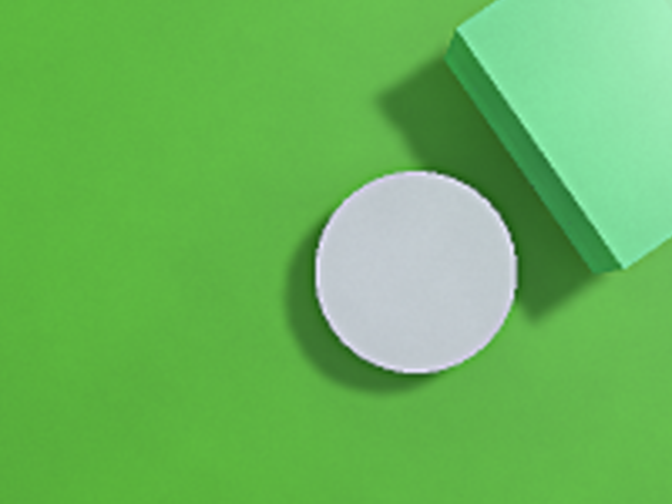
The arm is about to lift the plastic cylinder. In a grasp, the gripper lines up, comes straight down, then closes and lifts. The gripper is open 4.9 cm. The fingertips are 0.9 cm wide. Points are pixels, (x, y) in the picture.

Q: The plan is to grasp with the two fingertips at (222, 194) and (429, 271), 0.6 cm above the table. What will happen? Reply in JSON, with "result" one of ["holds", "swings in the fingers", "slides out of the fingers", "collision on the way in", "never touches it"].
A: {"result": "collision on the way in"}
